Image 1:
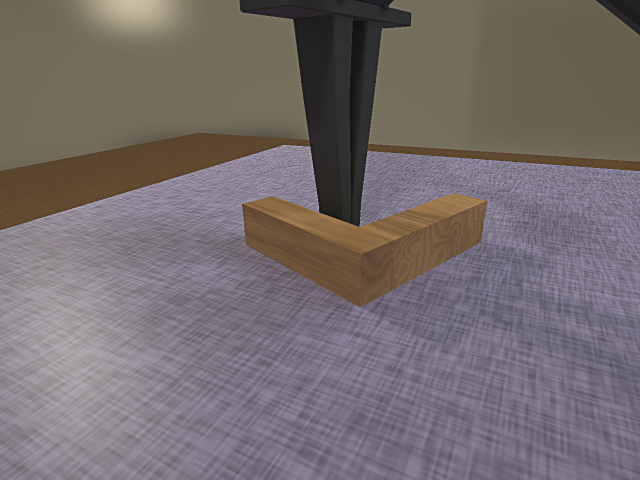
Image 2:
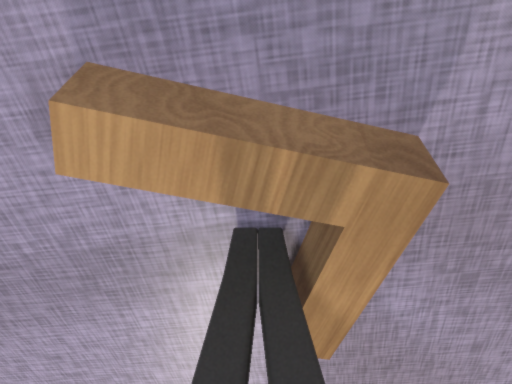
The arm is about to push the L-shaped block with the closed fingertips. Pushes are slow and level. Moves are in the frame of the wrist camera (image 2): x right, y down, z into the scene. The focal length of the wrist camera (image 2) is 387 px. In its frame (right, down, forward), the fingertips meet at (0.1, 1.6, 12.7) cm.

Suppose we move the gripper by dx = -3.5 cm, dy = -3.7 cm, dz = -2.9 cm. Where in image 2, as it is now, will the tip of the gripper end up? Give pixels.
(118, 110)

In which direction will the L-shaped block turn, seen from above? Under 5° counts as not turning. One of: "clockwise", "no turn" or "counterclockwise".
clockwise

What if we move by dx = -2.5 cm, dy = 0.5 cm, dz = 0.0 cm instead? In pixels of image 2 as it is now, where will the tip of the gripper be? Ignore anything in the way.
(181, 258)
